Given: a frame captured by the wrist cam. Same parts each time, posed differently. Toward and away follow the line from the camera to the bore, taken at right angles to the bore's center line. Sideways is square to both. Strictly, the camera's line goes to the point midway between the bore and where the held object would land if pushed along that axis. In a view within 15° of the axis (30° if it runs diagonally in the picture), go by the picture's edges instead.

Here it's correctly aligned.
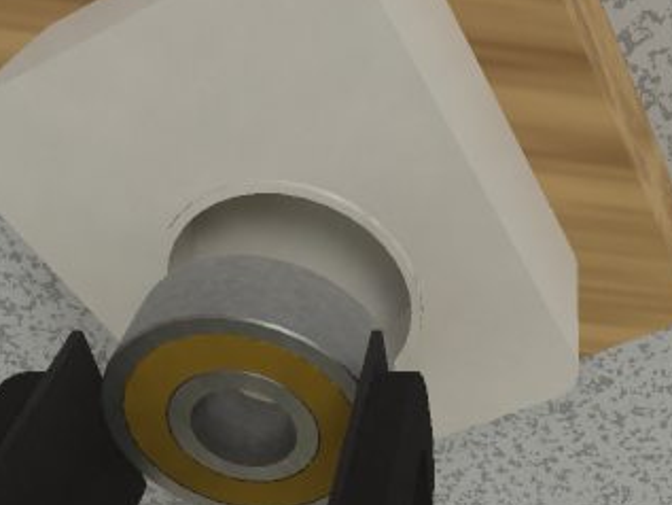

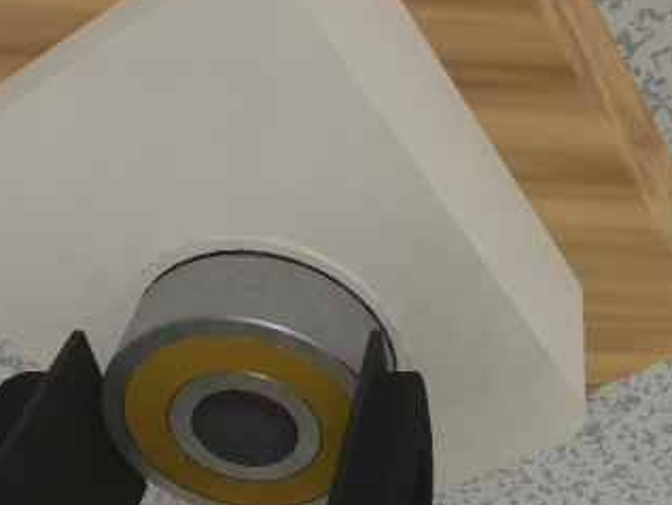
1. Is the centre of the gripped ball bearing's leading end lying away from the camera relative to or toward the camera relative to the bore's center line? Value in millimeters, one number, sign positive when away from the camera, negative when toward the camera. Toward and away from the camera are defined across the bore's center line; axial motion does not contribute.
-0.1
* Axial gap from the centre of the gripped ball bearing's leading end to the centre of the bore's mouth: 0.7 mm

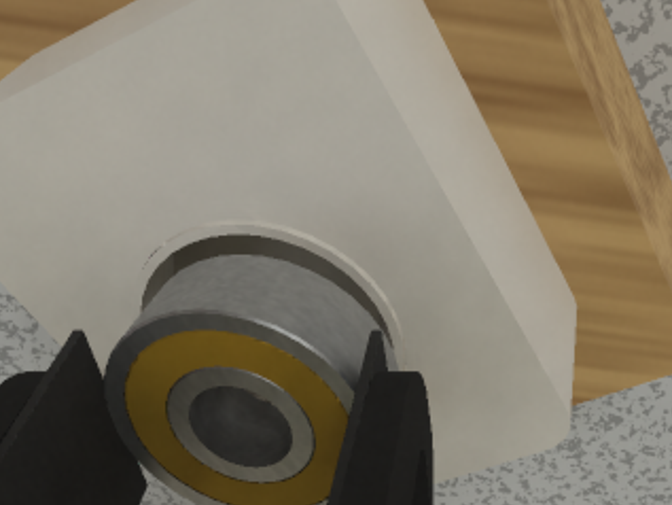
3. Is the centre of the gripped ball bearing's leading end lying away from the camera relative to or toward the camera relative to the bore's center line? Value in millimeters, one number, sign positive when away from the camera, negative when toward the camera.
-1.6
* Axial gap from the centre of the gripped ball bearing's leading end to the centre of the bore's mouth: 5.3 mm

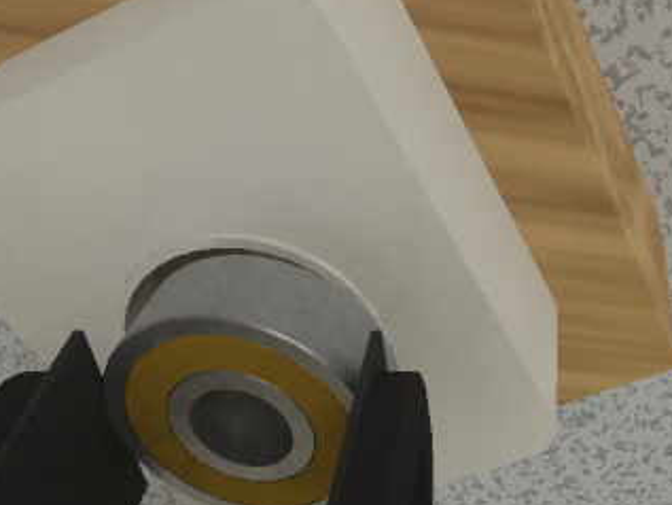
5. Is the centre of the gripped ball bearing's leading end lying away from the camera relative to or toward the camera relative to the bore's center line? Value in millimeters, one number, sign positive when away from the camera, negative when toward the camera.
-3.4
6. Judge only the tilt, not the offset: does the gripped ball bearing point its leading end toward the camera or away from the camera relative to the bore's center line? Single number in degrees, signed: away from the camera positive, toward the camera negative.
-2.9
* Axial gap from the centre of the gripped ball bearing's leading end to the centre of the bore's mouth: 4.1 mm

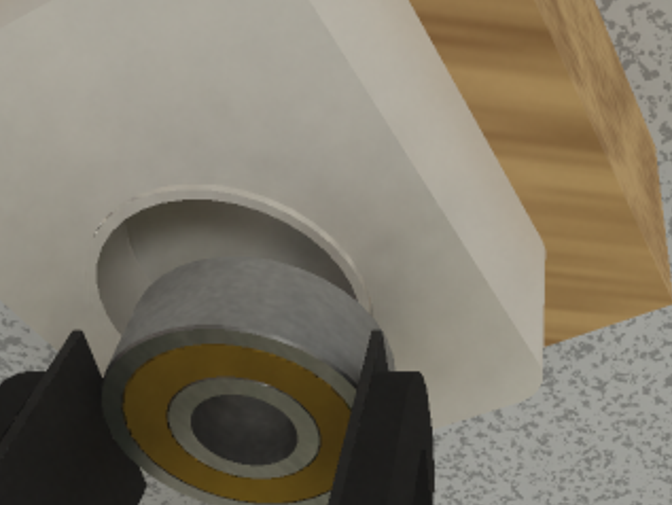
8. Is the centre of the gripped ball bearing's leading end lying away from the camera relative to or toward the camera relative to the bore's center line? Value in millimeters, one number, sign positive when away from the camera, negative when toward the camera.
0.2
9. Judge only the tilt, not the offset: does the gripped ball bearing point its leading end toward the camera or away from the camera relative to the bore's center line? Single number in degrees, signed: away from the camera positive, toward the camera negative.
0.0
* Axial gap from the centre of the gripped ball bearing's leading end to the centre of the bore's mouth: 6.5 mm

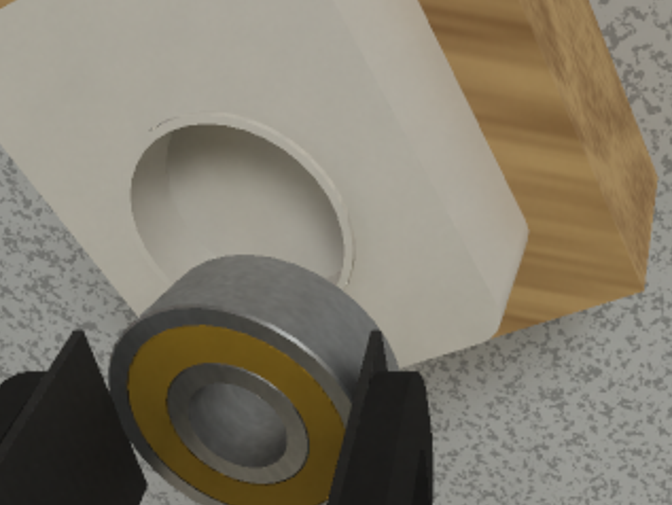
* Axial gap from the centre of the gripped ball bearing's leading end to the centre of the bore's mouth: 30.0 mm

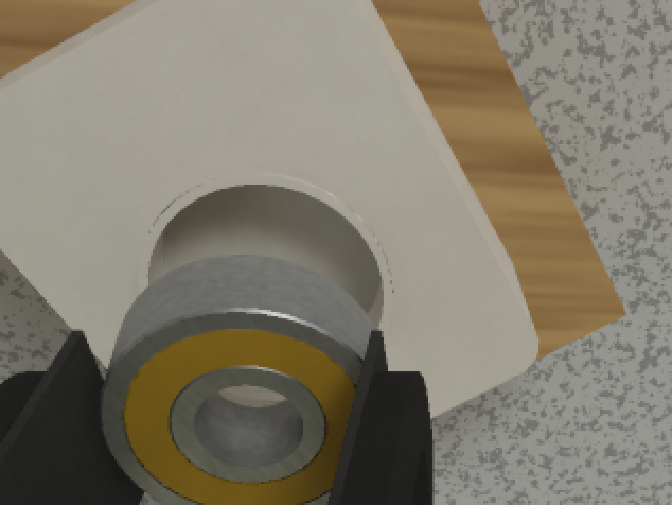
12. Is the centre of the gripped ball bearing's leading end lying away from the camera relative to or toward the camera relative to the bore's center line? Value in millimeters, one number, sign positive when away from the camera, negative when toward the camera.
0.0
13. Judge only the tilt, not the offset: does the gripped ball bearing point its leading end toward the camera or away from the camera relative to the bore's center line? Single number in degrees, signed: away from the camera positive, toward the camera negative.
-6.0
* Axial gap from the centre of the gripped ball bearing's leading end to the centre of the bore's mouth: 21.7 mm

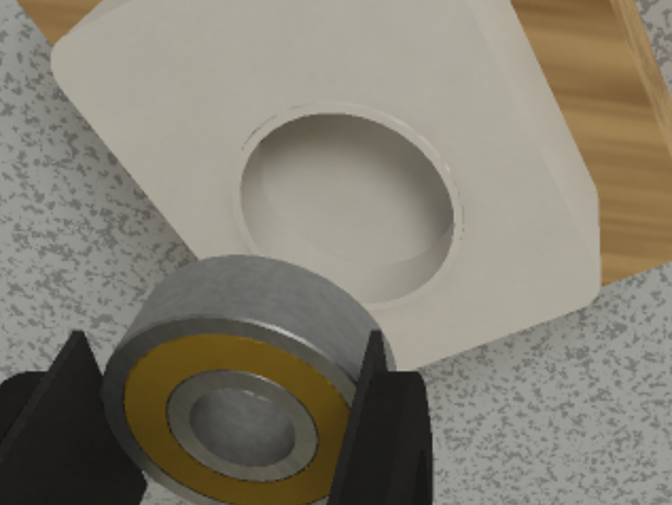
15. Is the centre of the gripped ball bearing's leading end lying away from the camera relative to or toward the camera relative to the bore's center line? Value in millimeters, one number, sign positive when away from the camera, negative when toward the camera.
1.6
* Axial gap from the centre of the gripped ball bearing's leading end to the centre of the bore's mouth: 36.6 mm
